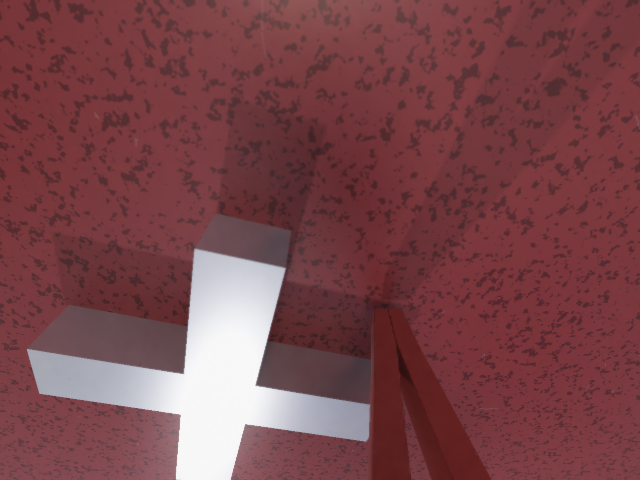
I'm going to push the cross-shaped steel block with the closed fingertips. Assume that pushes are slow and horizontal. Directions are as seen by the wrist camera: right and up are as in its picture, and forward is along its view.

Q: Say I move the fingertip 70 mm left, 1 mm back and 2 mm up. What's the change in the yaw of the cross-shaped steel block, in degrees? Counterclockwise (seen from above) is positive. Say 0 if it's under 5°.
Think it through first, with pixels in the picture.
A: The push goes from (385, 320) to (203, 315).
In the picture, it goes mostly left.
The center of mass is at (223, 376). Projected to the push's height, it's at (226, 367).
The push's line passes above the center of mass.
Pushing left, above the center of mass, turns it counterclockwise.
Answer: 23
